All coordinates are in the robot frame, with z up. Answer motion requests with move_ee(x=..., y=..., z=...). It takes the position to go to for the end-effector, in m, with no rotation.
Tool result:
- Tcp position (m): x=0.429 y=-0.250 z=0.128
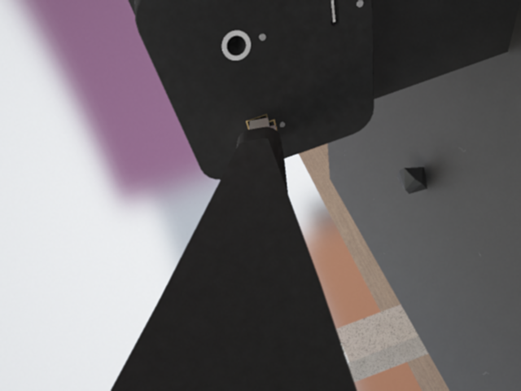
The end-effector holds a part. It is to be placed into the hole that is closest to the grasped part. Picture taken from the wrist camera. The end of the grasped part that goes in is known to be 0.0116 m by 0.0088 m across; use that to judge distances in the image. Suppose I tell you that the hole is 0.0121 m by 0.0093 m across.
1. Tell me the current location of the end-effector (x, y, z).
x=0.429 y=-0.250 z=0.128
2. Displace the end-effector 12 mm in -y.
move_ee(x=0.429, y=-0.262, z=0.128)
